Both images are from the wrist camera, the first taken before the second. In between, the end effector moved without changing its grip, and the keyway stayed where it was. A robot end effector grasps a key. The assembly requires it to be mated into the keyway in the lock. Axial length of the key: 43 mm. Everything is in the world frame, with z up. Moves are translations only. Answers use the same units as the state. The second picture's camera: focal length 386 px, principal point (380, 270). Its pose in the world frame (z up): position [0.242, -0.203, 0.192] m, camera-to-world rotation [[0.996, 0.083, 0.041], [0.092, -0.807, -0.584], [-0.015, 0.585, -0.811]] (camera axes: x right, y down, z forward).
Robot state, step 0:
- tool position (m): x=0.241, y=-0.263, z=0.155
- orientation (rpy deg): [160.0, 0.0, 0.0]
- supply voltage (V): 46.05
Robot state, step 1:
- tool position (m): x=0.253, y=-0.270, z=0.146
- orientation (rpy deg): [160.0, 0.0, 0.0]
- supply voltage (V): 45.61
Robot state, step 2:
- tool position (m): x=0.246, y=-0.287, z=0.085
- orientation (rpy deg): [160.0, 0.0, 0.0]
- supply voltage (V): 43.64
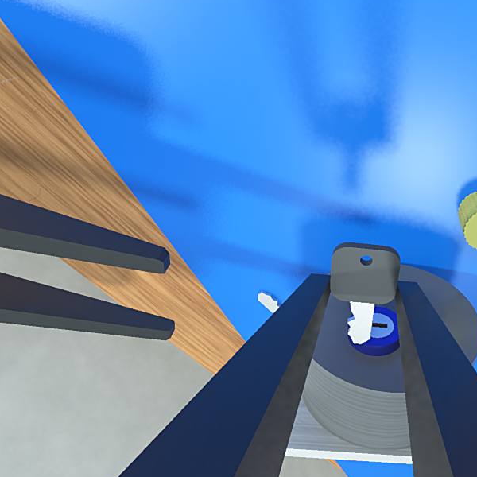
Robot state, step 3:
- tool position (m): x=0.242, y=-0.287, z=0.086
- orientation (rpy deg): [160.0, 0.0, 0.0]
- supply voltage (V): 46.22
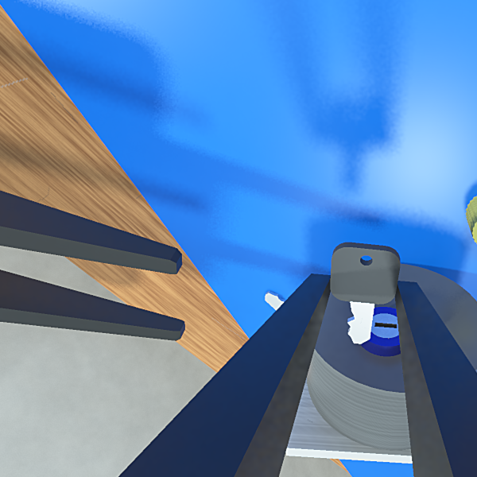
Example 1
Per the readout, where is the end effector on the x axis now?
0.242 m
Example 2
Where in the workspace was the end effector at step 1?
x=0.253, y=-0.270, z=0.146
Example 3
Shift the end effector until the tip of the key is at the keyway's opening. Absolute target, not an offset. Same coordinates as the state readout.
x=0.253, y=-0.294, z=0.069
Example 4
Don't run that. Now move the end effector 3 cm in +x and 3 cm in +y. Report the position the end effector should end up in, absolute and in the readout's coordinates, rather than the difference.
x=0.272, y=-0.257, z=0.086
